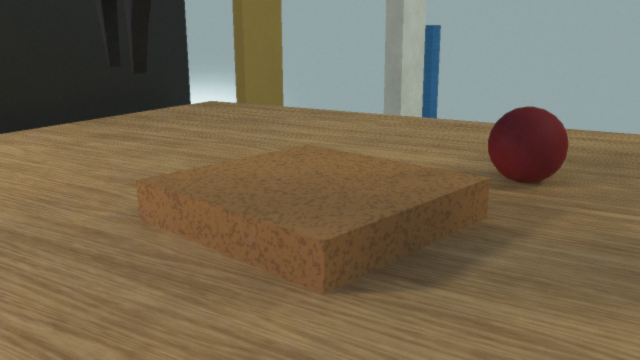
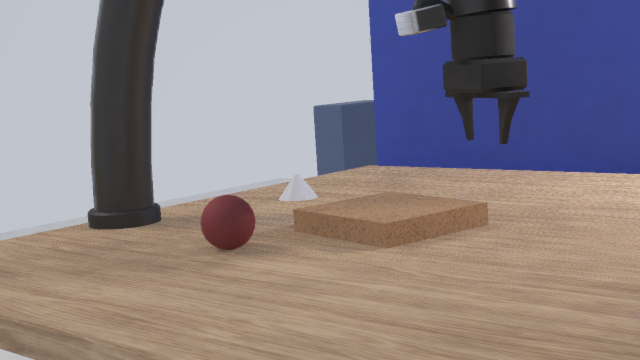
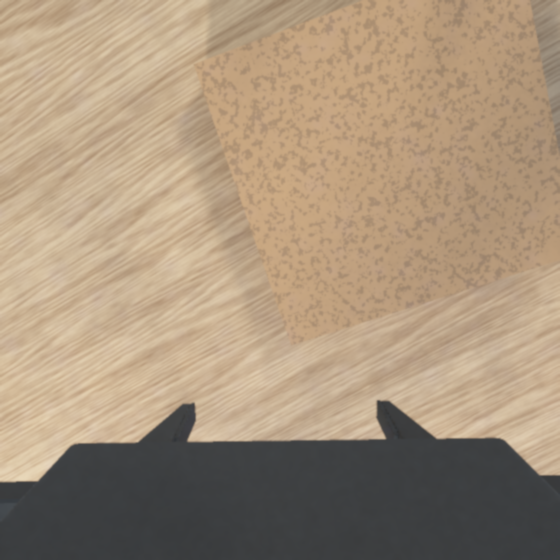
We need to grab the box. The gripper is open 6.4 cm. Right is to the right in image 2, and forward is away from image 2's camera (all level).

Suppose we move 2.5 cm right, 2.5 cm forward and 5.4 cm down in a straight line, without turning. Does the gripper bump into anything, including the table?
No.
